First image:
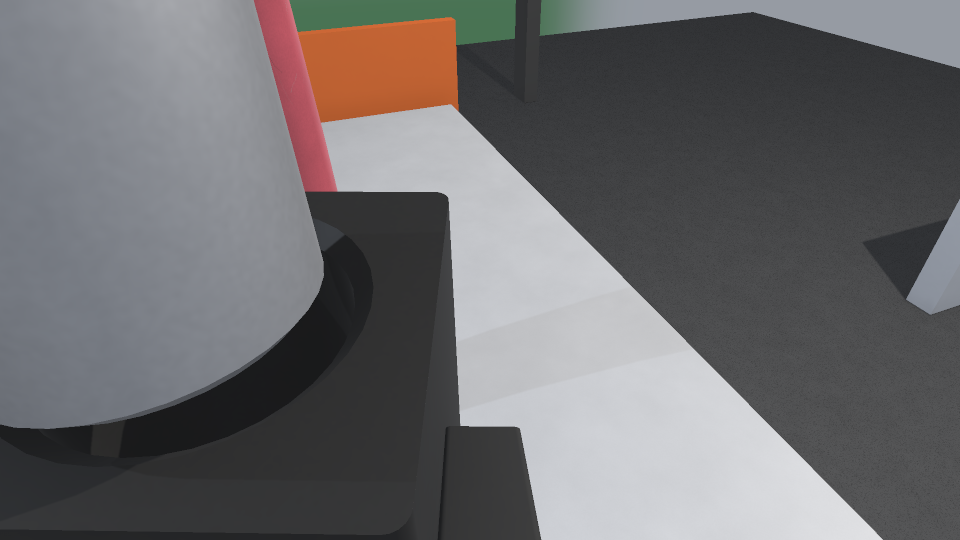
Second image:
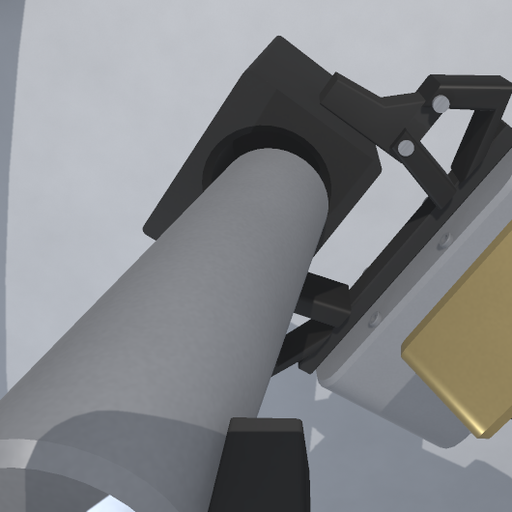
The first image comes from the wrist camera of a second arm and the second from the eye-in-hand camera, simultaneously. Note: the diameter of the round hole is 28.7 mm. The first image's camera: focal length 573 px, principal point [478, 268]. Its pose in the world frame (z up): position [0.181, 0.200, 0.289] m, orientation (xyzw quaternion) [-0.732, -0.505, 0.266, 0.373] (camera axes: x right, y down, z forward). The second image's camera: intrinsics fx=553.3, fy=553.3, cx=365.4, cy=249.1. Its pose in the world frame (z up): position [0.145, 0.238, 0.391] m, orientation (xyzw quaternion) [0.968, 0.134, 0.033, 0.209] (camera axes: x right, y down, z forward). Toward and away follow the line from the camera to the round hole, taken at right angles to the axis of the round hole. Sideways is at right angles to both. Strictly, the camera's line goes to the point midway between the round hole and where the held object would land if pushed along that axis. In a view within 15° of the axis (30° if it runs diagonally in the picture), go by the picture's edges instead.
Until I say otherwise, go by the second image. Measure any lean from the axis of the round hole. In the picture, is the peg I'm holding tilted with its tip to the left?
No
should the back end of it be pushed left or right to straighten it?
right
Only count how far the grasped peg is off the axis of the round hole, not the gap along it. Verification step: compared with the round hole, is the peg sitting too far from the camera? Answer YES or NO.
YES
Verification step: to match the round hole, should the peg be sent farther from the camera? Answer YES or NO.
NO
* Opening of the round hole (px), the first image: [193, 306]
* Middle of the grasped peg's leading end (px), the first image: [164, 316]
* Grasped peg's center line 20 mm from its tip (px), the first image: [52, 78]
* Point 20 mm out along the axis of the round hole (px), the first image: [99, 94]
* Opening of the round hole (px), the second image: [267, 188]
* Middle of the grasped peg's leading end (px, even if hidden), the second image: [275, 199]
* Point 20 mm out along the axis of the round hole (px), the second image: [258, 219]
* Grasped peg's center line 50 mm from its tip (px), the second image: [212, 301]
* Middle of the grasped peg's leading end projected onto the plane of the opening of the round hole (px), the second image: [275, 197]
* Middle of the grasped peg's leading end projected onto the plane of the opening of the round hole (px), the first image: [171, 329]
